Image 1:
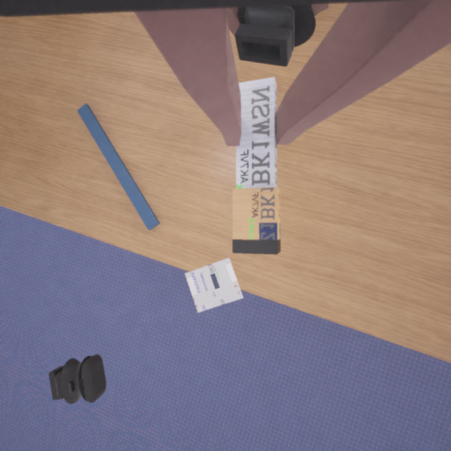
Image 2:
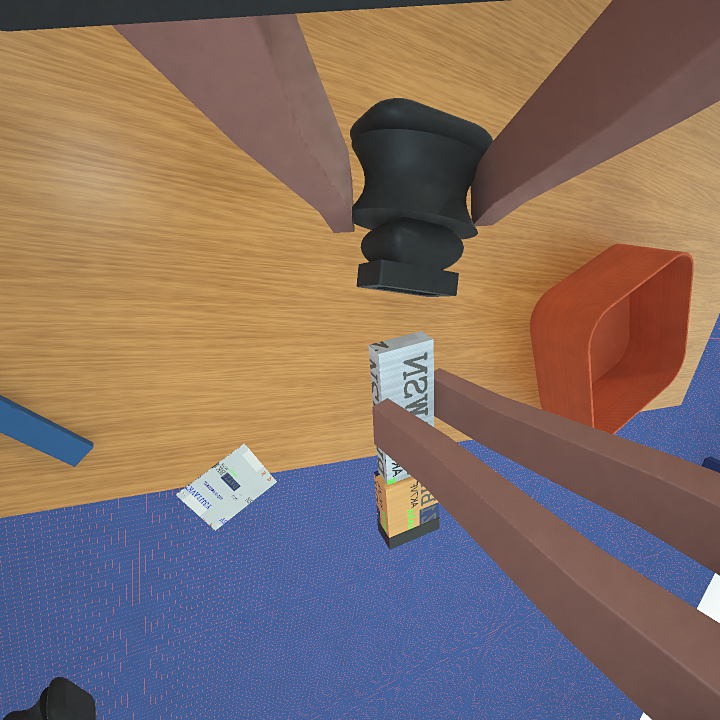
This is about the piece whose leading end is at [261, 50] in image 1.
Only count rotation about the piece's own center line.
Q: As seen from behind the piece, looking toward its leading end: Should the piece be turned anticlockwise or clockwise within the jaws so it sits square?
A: Clockwise
